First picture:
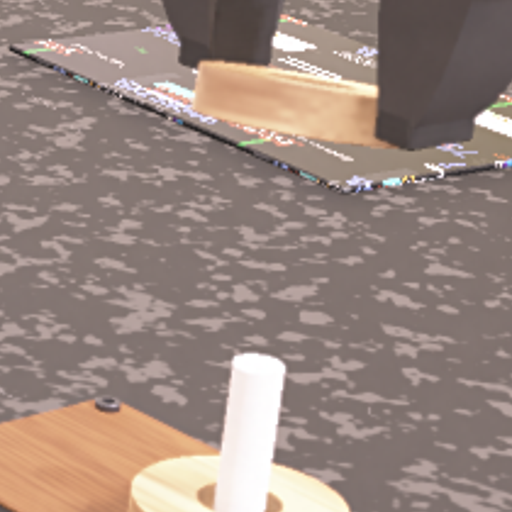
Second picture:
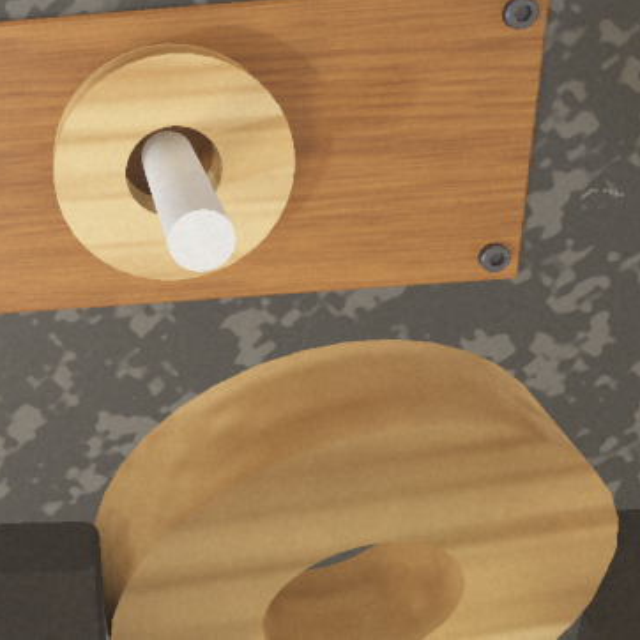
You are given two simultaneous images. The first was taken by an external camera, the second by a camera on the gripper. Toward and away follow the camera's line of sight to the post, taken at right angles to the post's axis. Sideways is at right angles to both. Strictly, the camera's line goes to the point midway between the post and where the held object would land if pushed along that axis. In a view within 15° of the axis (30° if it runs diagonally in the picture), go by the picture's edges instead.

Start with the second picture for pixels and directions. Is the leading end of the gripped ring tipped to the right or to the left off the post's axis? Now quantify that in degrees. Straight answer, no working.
2 deg left
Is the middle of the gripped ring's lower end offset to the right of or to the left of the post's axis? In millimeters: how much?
0.6 mm right
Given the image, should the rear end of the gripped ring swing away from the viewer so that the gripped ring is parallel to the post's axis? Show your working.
Leading end at (320, 512)
10 mm back along its center line: (368, 619)
If it were straight, that would be at (358, 604)
The difference has a component of 20.2 px away from the viewer
At about 9.48 px/mm, that's 20.2 / 9.48 = 2.1 mm
Its rear end leans asin(2.1 / 10) = 12° that way, so its leading end points toward the viewer
=> no
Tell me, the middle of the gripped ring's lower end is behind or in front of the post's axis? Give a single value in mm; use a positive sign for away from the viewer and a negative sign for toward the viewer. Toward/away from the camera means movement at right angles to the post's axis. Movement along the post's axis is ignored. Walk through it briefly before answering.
The second picture: leading end at (320, 512), post at (201, 240)
The first picture: leading end at (303, 128), post at (258, 364)
Let g be the gap along the axis, d the offset away from the second picture's camera, and s the offset to the right in the second picture
s ≈ 0.6 mm
In the second picture it looks 26.7 mm out along the axis: 0.45 g + 0.9 d - 0.01 s = 26.7
In the first picture it looks 44.9 mm out along the axis: 0.93 g + 0.34 d + 0.13 s = 44.9
Solving: g = 45.7 mm, d = 6.8 mm
=> +6.8
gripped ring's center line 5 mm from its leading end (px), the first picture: (308, 102)
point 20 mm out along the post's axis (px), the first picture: (272, 266)
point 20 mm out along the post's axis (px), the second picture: (230, 311)
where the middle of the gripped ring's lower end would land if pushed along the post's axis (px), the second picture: (223, 281)
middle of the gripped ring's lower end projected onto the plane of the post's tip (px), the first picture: (271, 352)
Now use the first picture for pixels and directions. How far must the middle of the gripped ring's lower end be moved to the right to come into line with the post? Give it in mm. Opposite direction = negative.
-2.0
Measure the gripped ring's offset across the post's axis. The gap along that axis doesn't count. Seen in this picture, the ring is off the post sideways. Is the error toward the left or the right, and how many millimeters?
Toward the right, 2.0 mm
